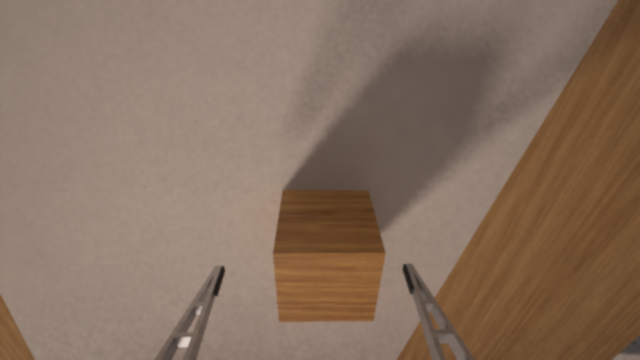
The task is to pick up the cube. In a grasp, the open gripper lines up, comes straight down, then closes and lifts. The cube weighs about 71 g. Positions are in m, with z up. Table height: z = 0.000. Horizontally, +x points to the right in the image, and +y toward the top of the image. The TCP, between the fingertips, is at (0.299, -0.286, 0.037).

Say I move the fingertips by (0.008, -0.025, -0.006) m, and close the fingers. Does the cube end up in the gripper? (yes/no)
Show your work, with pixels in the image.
Open fingertips: (249, 290) and (408, 289)
Their height above the table: 0.031 m
Way in: clear.
The fingers overlap it by 0.018 m from their tips.
Width at the pads: 0.048 m
Once gripped, the pads press on it head-on.
Weight: about 71 g
Center of mass: (326, 252), 0.024 m horizontally from the middle of where it's gripped
The pads can hold that.
Answer: yes

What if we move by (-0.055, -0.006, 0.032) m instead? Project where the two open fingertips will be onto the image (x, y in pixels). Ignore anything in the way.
(77, 337) and (290, 334)

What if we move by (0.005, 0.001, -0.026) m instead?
(245, 231) and (401, 230)

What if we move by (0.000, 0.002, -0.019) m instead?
(232, 239) and (394, 238)

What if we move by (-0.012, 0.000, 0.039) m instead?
(170, 345) and (396, 341)

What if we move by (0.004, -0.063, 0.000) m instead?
(248, 339) and (395, 337)

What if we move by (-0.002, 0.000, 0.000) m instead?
(220, 268) and (398, 266)

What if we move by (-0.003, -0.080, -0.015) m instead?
(245, 332) and (376, 330)
